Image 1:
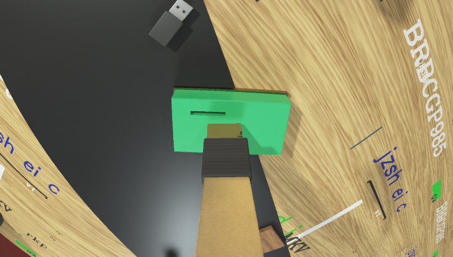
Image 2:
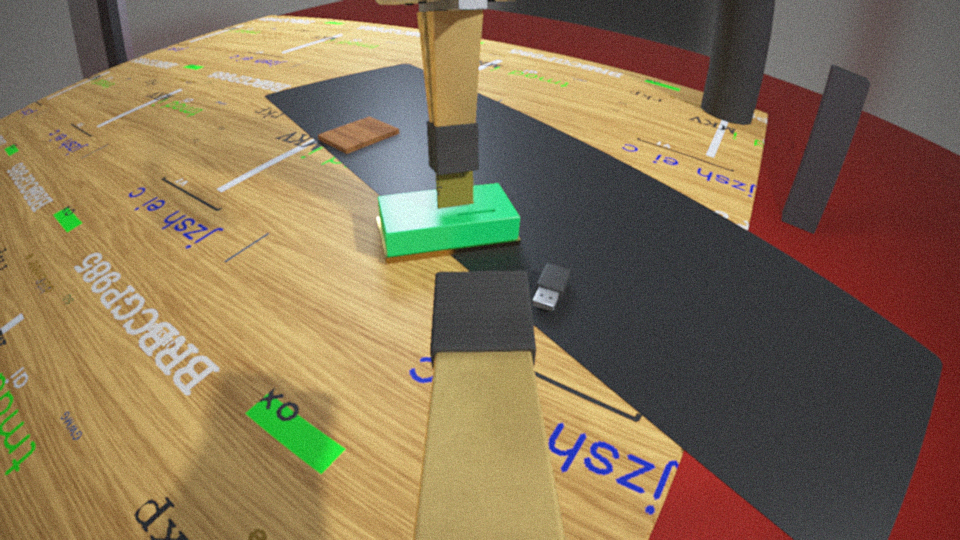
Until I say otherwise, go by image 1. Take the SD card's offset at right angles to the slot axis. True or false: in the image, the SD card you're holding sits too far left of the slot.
False
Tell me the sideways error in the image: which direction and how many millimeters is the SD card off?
Right, 12 mm
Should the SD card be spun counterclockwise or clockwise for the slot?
Clockwise
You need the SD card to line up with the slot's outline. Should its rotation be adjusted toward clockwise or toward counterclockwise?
It should be adjusted toward clockwise.
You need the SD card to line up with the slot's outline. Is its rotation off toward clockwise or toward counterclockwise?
It's off toward counterclockwise.
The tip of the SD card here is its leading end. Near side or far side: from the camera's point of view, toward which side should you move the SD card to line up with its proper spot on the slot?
Near side
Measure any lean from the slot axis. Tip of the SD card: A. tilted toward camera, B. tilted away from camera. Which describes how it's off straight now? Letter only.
A
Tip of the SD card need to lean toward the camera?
No
